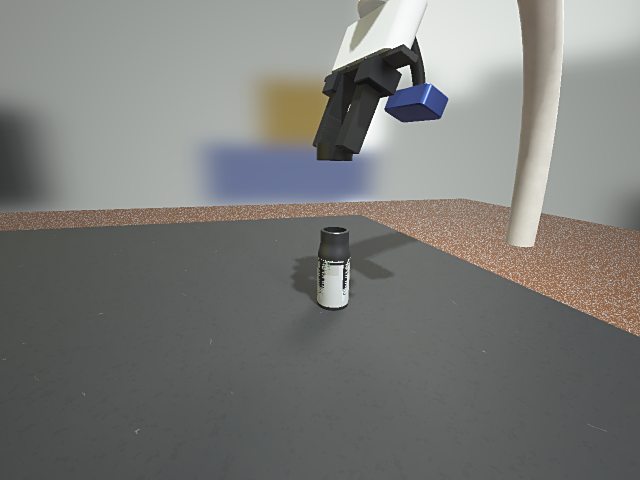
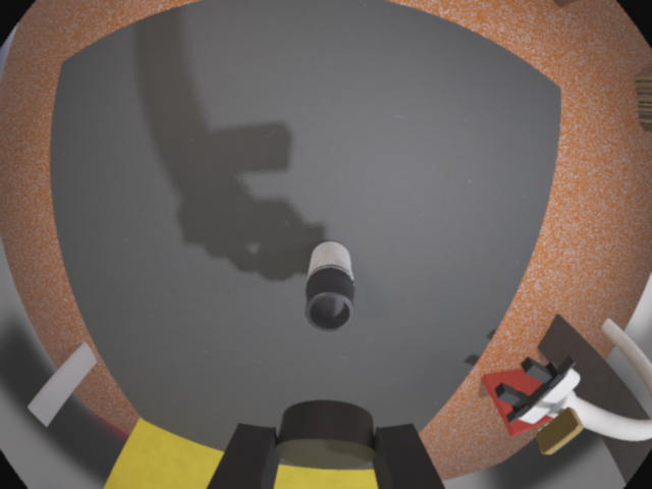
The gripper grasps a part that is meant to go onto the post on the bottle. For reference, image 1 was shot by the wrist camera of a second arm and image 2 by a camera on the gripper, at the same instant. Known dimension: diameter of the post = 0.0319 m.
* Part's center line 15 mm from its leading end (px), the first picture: (334,145)
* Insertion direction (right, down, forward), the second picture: [0.02, -0.36, 0.93]
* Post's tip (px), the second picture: (329,313)
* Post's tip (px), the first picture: (335,229)
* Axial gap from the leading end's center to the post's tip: 75 mm
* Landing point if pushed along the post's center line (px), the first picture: (332,229)
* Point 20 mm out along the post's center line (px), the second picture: (329,334)
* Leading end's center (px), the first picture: (334,160)
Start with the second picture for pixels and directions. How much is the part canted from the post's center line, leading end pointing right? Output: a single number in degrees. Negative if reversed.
2
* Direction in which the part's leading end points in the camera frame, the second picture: [0.06, -0.35, 0.94]
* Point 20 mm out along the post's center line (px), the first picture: (335,211)
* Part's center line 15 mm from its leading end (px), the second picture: (325,453)
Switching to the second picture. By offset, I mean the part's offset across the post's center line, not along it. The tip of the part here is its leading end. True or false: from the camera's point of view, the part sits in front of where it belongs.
False
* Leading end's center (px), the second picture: (327,422)
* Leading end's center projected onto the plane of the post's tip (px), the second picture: (329,317)
